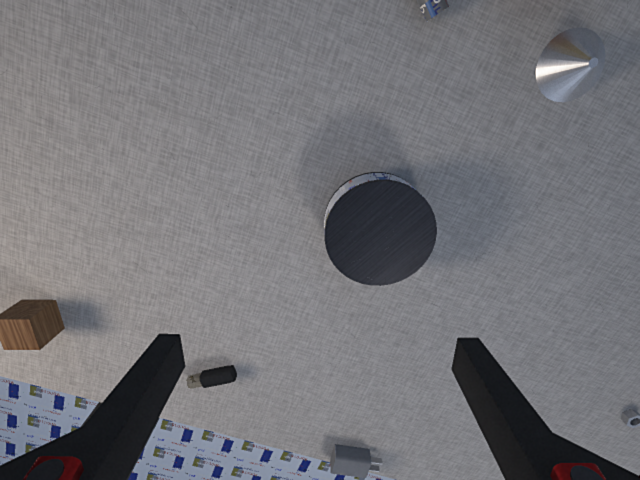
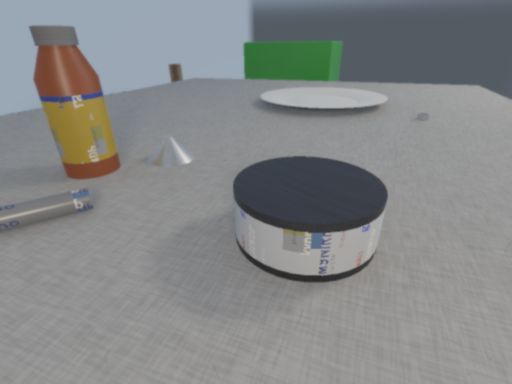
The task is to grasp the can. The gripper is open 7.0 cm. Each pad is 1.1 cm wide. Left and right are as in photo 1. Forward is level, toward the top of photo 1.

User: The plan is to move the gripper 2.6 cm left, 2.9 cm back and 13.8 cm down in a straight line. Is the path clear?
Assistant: Yes.
